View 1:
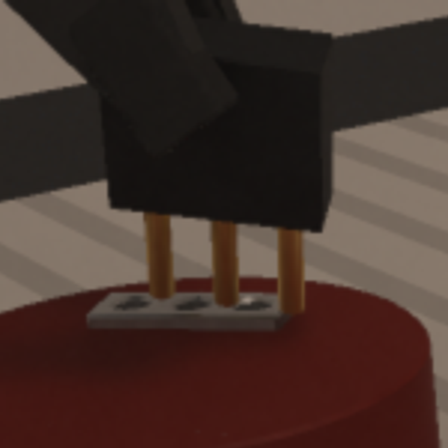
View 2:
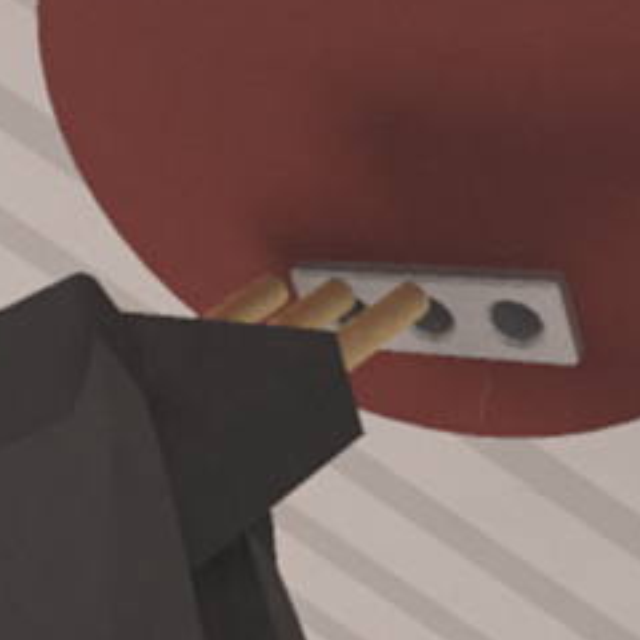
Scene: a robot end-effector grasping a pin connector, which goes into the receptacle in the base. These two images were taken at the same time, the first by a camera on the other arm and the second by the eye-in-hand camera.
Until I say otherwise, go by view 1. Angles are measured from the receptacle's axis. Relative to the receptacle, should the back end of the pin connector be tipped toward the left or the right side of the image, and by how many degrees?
Toward the left side, 5 degrees
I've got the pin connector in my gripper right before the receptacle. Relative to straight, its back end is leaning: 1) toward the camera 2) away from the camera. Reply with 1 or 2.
1
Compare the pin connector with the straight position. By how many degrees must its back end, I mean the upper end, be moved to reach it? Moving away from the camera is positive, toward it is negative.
+17°
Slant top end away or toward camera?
away
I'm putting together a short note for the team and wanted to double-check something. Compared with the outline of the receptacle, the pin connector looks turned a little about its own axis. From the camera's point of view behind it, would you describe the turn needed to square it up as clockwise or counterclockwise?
Clockwise
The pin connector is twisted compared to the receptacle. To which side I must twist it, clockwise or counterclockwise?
Clockwise
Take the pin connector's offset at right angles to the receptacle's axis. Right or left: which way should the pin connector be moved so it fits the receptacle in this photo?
left
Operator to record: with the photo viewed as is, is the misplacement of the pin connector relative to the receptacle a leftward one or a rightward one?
Rightward
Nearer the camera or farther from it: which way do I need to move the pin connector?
Farther from it.
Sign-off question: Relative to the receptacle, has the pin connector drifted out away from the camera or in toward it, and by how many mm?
In toward the camera, 6 mm
